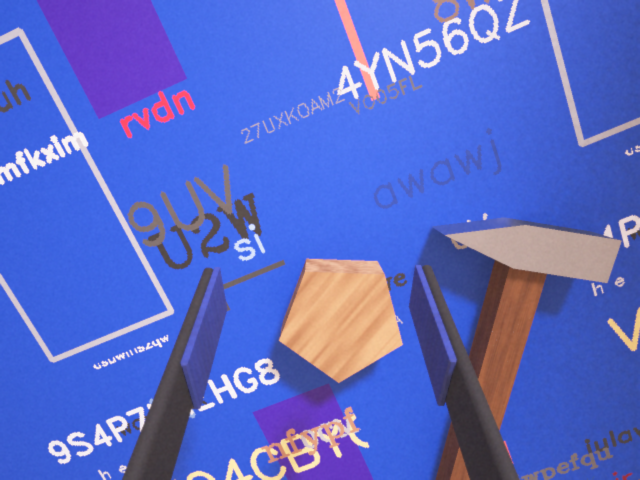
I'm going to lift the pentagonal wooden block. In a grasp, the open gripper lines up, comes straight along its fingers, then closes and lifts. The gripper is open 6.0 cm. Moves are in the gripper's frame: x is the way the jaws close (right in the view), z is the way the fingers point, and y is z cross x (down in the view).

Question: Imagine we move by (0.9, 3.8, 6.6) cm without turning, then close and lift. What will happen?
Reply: It's held firmly, and lifts cleanly.

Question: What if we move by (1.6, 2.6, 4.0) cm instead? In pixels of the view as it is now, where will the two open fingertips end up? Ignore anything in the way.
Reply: (287, 275) and (422, 273)

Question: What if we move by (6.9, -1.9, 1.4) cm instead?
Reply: (436, 212) and (620, 210)

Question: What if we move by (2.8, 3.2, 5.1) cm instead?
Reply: (312, 269) and (439, 268)

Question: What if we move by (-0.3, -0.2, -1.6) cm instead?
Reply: (203, 318) and (414, 316)
